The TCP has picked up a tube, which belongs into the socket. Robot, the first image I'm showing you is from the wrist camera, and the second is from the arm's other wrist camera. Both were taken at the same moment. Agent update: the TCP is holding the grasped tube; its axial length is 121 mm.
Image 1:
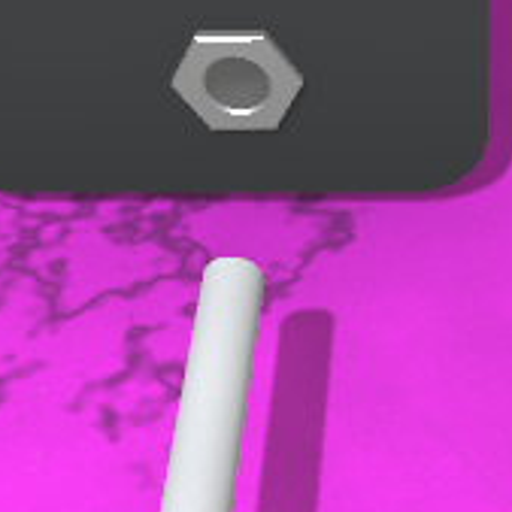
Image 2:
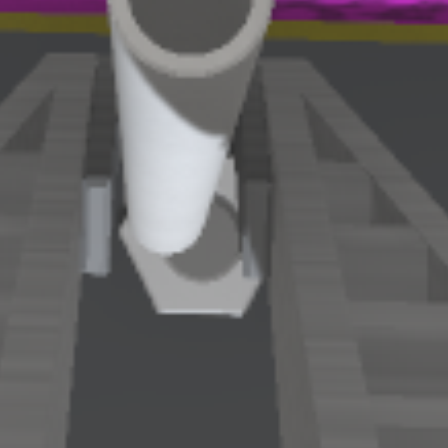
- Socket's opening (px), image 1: (236, 85)
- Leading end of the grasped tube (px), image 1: (234, 278)
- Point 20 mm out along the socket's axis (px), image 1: (221, 169)
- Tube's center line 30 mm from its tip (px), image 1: (205, 454)
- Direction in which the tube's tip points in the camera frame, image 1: [0.00, -0.73, 0.68]
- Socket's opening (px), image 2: (202, 233)
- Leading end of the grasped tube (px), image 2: (166, 210)
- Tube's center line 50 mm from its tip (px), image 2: (172, 155)
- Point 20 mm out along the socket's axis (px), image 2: (205, 219)
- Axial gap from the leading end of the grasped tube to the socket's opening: 44 mm
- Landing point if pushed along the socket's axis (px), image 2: (164, 241)
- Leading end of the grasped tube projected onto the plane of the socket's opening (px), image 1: (265, 80)
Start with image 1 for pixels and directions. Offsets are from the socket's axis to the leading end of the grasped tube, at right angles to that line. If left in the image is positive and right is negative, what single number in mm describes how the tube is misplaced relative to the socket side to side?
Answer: -4 mm
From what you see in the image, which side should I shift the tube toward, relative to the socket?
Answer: The left
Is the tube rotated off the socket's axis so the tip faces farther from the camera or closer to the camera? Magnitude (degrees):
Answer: 0°
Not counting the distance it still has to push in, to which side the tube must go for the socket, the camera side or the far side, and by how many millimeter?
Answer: To the far side, 2 mm.
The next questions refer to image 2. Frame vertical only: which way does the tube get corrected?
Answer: Toward the top
